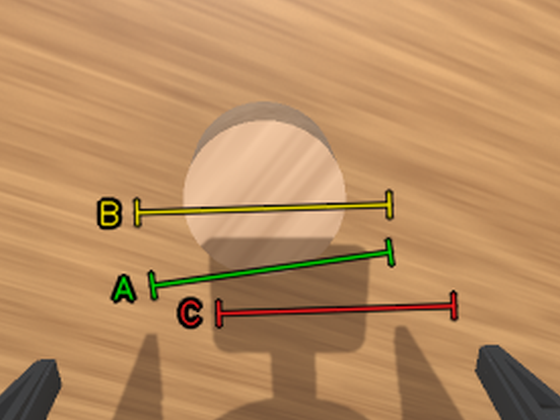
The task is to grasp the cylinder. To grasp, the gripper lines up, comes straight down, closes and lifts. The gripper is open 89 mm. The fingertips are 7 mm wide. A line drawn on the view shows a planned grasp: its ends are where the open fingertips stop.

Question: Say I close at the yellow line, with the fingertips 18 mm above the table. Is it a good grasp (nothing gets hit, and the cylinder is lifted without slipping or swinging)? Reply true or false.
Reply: true
